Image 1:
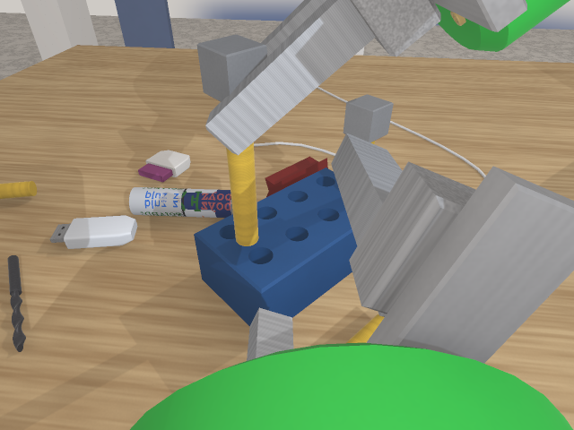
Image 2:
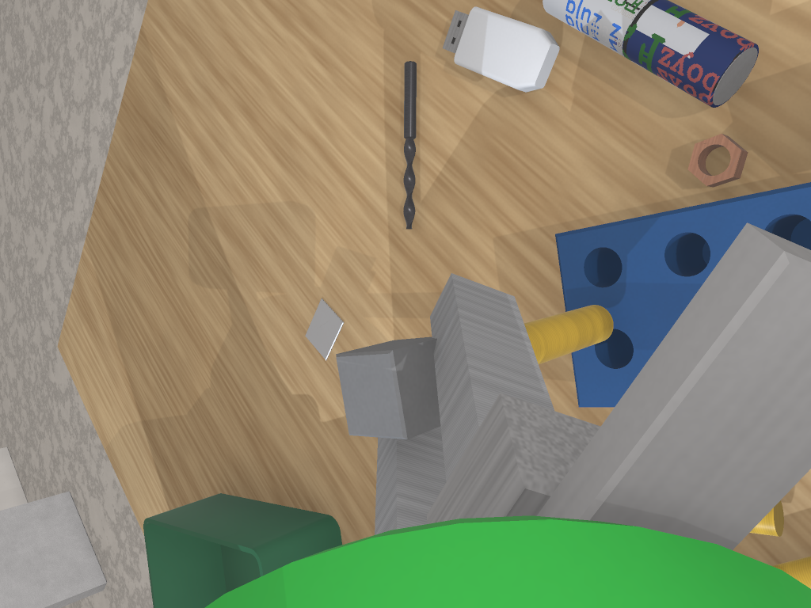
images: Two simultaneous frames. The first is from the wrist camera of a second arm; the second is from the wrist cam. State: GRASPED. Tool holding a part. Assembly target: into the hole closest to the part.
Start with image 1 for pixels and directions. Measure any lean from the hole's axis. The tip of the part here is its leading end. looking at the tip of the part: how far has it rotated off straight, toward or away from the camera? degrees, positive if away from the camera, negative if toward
+3.4°
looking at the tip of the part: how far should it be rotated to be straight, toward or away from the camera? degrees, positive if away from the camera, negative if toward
-3.4°
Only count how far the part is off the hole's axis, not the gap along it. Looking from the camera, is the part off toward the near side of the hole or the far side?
Far side
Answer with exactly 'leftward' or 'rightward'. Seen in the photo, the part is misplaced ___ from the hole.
leftward
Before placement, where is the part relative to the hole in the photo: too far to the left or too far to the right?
It's too far to the left.
